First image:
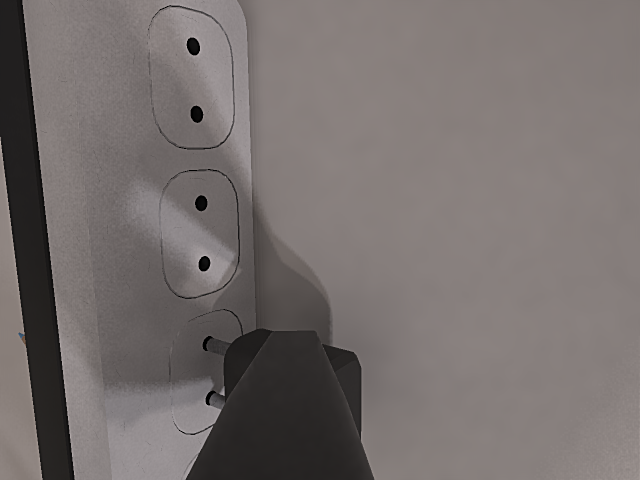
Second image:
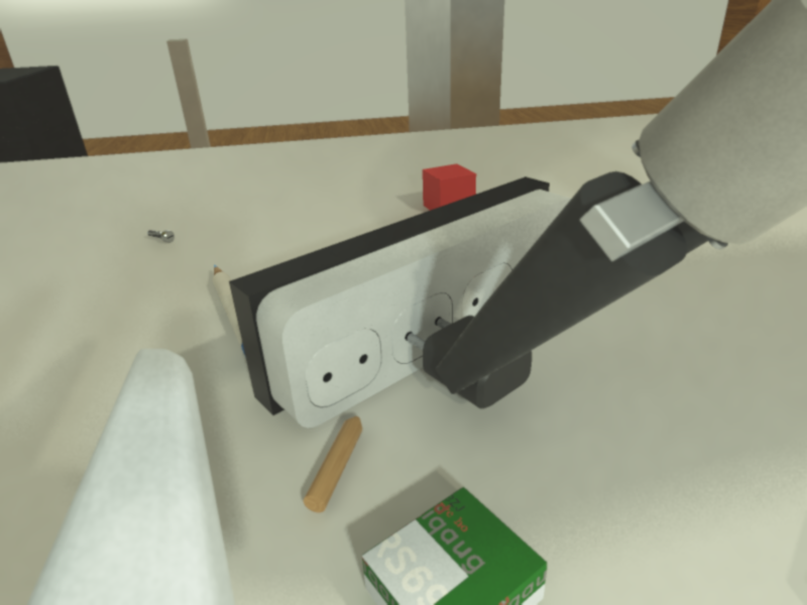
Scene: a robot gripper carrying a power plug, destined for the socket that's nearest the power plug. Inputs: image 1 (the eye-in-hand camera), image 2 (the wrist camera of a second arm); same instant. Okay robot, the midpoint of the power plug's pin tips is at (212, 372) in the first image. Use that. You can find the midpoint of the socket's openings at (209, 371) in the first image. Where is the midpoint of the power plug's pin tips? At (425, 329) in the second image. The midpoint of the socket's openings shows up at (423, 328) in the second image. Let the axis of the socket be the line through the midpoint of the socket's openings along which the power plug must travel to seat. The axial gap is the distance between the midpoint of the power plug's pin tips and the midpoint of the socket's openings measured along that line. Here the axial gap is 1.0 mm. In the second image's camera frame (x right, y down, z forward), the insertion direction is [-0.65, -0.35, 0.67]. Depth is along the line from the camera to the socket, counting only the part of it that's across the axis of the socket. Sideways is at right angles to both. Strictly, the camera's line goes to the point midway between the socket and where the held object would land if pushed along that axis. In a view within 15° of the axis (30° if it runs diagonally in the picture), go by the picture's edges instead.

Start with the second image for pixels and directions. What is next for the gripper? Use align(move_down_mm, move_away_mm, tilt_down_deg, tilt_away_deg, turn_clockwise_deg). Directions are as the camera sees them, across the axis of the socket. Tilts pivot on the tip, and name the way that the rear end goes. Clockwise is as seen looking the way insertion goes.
align(0.0, 0.1, 0, 0, 0)
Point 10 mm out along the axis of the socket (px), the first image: (231, 378)
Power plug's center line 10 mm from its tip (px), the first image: (234, 379)
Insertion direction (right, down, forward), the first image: [-0.81, -0.11, 0.57]
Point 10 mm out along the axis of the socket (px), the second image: (438, 336)
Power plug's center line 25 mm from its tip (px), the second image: (462, 351)
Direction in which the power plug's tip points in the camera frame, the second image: [-0.65, -0.36, 0.67]
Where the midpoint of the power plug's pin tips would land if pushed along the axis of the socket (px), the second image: (423, 328)
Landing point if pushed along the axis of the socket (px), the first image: (209, 371)
